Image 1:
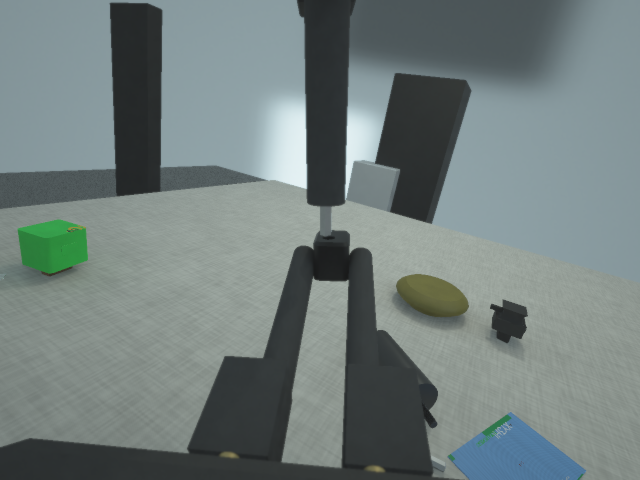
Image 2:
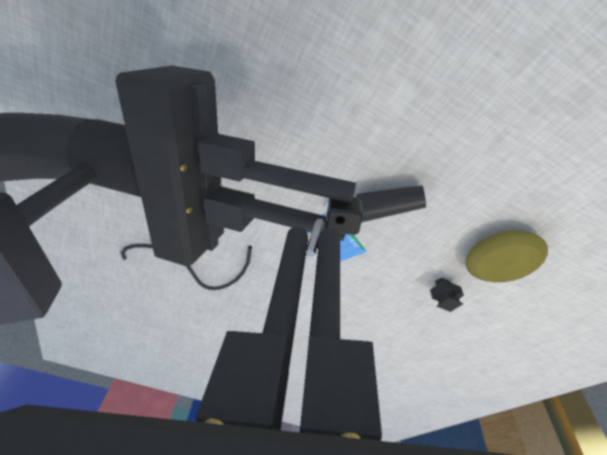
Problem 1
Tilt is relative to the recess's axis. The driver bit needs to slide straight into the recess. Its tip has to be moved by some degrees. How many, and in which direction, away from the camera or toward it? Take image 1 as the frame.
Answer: 6.6 degrees, toward the camera.

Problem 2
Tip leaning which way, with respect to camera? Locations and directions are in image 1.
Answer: Away from the camera.

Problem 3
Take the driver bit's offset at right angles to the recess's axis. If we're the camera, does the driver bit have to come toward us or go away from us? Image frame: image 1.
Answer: away from us

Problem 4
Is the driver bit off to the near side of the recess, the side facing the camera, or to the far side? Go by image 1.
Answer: near

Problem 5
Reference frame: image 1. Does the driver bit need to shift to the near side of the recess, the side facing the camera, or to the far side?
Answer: far

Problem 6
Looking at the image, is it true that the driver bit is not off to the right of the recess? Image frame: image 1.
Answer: Yes

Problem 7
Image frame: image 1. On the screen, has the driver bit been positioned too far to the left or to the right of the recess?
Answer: It has been positioned too far to the left.

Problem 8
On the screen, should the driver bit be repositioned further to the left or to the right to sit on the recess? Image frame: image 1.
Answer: It should be repositioned further to the right.
